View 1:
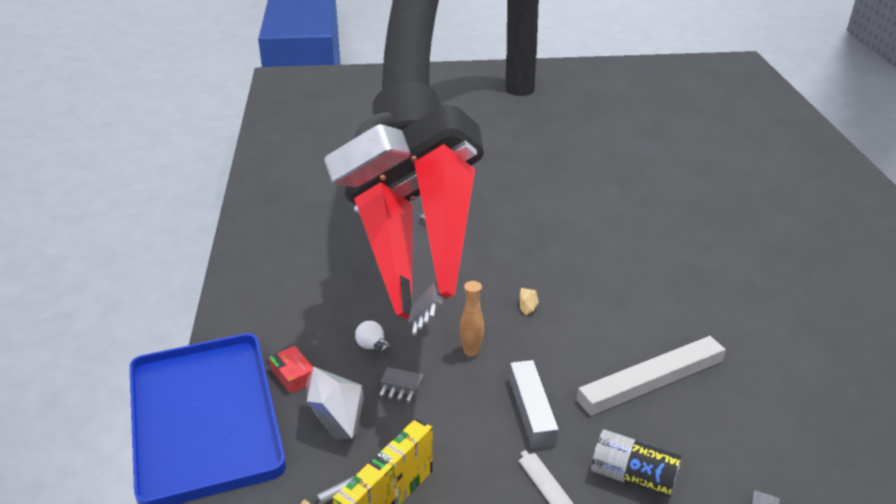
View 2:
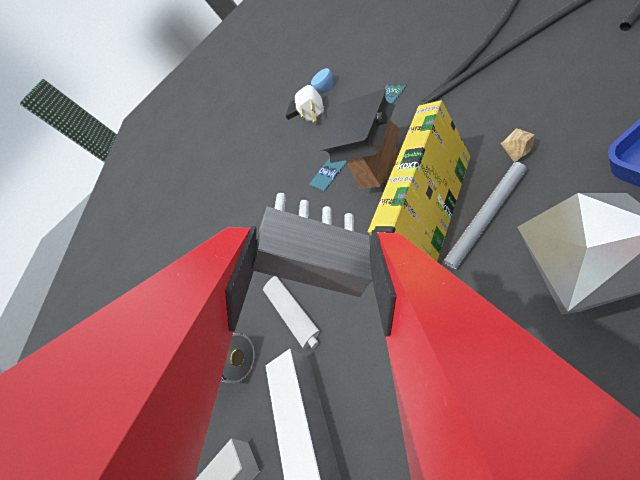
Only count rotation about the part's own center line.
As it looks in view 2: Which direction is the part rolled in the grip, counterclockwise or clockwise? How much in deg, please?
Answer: 18° clockwise
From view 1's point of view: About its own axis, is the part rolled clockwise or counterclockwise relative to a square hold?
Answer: Counterclockwise
